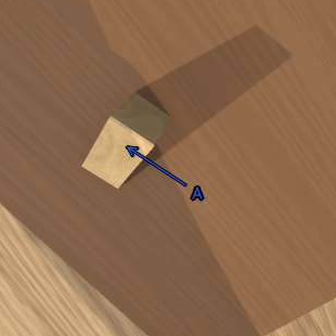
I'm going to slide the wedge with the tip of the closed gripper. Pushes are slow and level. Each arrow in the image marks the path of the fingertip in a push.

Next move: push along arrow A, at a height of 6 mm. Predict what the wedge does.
It slides, and turns clockwise by about 35° (seen from above).

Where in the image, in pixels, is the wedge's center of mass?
[127, 140]
